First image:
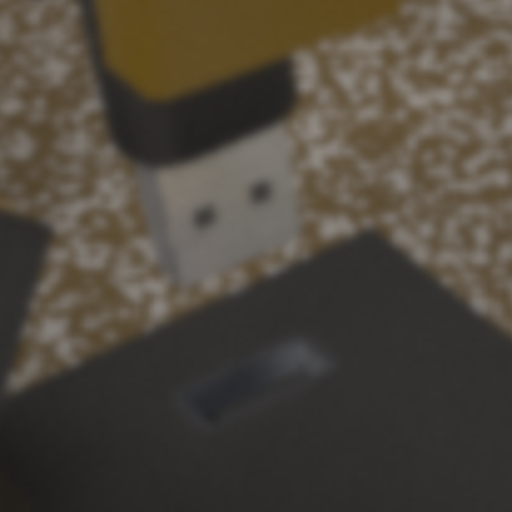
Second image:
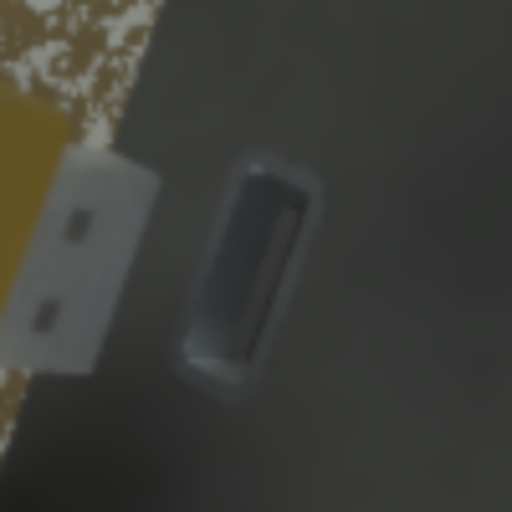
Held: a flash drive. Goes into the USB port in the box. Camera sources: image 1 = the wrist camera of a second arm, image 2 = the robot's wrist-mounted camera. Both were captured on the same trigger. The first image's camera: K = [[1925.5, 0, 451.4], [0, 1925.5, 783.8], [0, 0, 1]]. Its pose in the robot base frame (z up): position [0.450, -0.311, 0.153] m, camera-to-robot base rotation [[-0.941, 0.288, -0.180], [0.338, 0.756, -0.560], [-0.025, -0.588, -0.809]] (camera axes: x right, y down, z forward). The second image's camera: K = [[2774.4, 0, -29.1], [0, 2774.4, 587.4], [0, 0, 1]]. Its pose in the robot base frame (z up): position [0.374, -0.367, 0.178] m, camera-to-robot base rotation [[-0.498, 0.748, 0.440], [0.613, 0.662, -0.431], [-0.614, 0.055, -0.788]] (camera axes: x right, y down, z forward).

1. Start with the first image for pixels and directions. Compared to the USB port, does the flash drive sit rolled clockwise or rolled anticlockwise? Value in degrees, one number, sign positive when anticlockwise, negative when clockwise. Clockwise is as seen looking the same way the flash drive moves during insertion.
0.0
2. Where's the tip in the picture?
(230, 252)
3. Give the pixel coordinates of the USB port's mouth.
(255, 382)
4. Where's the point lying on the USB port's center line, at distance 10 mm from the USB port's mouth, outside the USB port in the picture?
(237, 288)
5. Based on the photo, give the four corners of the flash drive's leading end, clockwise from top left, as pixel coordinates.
(155, 268), (276, 213), (304, 236), (181, 292)
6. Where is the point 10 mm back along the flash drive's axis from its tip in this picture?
(210, 145)
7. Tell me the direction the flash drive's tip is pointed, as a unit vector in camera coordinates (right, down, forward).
[0.07, 0.64, 0.76]
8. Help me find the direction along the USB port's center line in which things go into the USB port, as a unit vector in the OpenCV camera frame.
[0.08, 0.64, 0.76]
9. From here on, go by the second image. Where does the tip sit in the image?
(100, 263)
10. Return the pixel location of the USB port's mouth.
(245, 276)
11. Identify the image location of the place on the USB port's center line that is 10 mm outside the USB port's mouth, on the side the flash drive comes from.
(140, 265)
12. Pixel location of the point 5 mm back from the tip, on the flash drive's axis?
(42, 256)
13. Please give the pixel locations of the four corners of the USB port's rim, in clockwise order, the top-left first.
(250, 164), (313, 194), (239, 389), (180, 356)
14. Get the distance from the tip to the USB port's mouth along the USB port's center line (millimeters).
13.8
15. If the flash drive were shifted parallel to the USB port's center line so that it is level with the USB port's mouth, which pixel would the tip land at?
(246, 279)
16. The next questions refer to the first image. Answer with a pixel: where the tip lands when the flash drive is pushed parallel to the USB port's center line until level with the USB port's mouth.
(255, 383)
